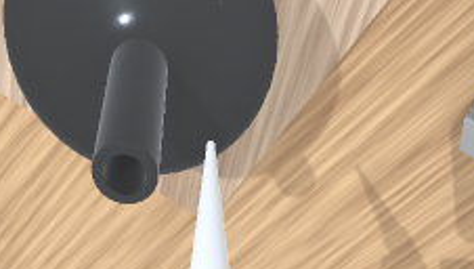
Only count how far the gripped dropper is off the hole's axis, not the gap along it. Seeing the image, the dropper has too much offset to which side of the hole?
The right

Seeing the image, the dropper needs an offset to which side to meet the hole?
The left

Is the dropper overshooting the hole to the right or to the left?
right

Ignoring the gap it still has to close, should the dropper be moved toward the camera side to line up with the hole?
No

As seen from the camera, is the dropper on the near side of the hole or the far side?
near
